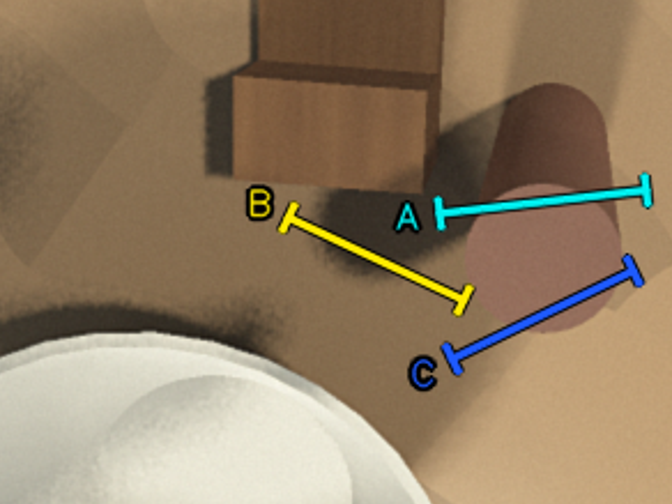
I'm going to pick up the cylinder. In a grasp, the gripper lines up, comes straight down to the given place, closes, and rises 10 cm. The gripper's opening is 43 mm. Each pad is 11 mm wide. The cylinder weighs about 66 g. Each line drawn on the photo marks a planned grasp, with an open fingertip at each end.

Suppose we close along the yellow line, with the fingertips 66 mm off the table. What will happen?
The fingers miss it, and close on air.
